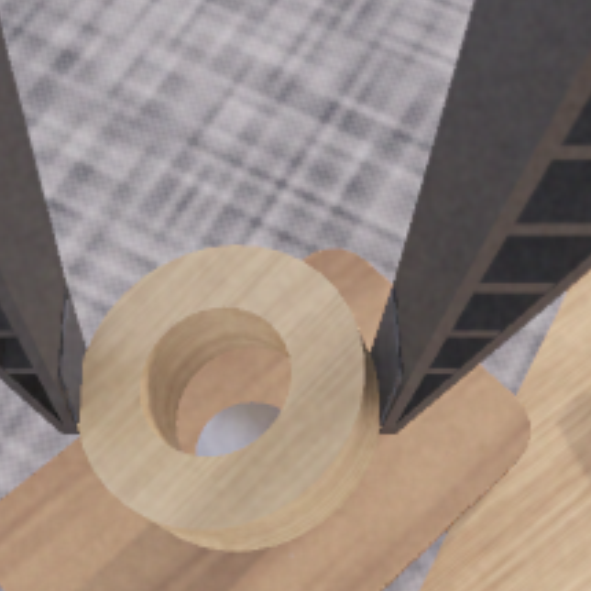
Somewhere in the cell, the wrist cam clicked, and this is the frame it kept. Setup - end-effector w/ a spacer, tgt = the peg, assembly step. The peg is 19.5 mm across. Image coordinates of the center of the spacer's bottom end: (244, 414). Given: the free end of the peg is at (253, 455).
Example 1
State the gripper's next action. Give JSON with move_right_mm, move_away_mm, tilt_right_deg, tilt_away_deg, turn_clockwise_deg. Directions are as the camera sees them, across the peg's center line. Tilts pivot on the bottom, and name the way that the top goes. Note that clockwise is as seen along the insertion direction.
{"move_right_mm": 2.0, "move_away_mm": -3.9, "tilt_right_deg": 18, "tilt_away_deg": 4, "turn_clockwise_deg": 0}

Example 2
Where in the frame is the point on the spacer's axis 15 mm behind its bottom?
(215, 382)

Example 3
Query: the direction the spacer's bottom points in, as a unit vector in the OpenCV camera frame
[0.31, 0.35, 0.88]

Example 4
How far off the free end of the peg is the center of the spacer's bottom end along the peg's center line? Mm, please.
8.4 mm

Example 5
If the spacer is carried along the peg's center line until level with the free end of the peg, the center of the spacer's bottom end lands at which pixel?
(243, 432)

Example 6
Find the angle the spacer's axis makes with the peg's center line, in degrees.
18.0°
